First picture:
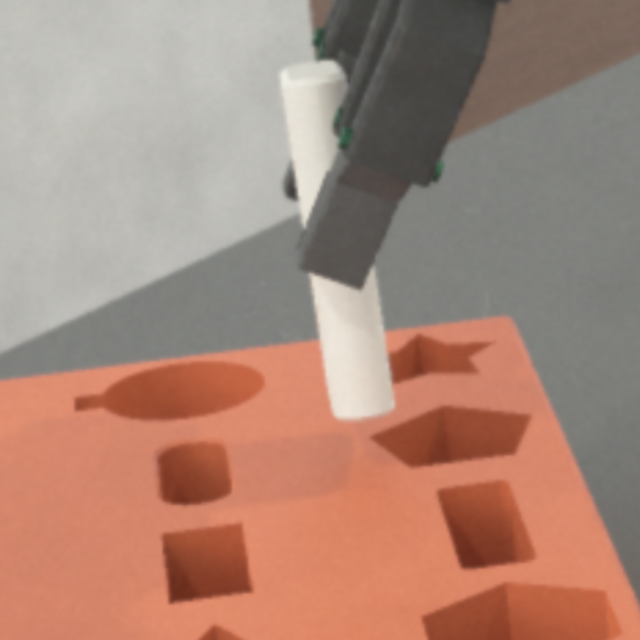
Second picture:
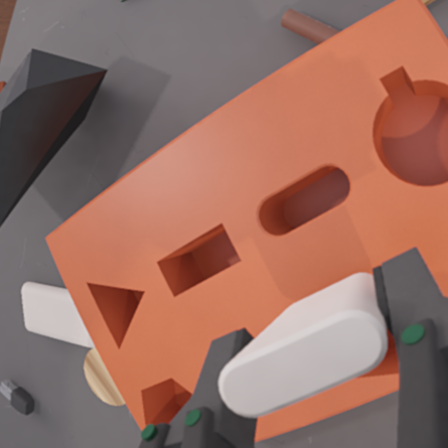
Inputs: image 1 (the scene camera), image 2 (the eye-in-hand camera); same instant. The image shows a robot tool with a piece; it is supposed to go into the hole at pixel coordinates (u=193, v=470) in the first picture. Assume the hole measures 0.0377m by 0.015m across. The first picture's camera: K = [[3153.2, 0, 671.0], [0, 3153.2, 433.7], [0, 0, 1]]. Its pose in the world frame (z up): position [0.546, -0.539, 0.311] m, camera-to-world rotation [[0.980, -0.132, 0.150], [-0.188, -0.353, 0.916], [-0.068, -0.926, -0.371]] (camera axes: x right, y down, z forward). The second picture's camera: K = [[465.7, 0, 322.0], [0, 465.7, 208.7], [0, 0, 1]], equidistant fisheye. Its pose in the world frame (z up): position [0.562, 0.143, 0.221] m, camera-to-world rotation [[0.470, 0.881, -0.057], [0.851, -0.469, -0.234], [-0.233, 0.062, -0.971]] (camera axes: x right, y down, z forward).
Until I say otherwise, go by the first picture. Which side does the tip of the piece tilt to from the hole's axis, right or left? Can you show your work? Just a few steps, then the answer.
Tip at (362, 405)
50 mm back along its center line: (327, 175)
If it were straight, that would be at (336, 181)
The difference has a component of 7.5 px left
At about 4.8 px/mm, that's 7.5 / 4.8 = 1.6 mm
Its tail end leans asin(1.6 / 50) = 2° that way, so its tip points right
Answer: Right

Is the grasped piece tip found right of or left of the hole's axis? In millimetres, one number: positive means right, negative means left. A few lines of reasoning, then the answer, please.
Tip at (362, 405), hole at (193, 470)
Gap along the axis ≈ 11.6 mm
Pushed straight in, it lands at (367, 455)
Its miss has a component of 174.3 px right
Scale that way ≈ 4.69 px/mm
Offset = 174.3 / 4.69 = 37.2 mm
Answer: 37.2

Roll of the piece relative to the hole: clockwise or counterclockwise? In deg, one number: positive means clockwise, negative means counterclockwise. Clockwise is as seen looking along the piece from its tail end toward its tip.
1

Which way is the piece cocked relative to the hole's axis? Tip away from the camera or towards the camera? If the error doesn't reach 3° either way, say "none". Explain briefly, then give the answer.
If it were straight, the piece would be seen about 69° from end-on
It's seen about 78° from end-on
Its tail end leans 78 - 69 = 9° away from the camera, so its tip points towards the camera
Answer: Towards

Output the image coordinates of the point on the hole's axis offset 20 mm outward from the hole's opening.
(182, 383)

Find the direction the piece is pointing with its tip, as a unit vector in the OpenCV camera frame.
[0.12, 0.97, 0.23]

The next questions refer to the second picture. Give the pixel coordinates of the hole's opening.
(302, 201)

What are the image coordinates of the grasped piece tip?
(332, 305)

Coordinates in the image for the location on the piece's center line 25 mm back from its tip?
(324, 320)

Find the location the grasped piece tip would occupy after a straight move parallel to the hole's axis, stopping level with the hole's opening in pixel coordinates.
(339, 297)

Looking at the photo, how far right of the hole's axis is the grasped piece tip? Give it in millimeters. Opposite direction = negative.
13.7

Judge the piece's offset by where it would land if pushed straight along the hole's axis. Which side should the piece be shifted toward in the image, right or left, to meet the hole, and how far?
Left, 13.7 mm
